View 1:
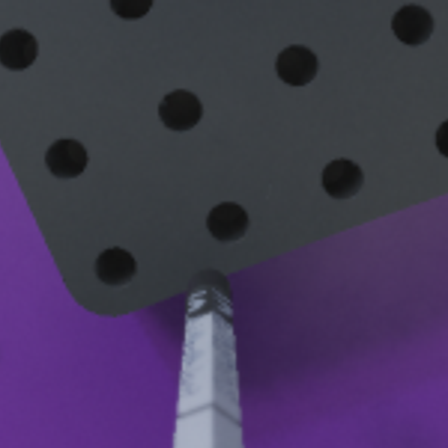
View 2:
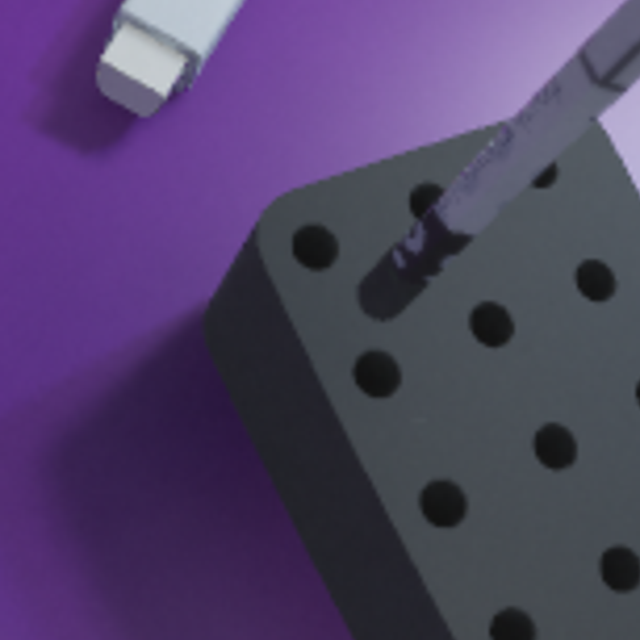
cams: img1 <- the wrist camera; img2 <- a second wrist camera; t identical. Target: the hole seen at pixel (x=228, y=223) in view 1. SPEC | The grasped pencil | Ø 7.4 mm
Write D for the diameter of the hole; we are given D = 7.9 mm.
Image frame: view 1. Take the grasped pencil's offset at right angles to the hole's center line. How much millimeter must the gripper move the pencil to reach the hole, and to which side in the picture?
3.6 mm to the right

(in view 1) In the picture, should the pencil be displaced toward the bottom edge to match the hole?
No

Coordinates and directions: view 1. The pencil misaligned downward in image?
Yes

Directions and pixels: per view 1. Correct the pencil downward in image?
No
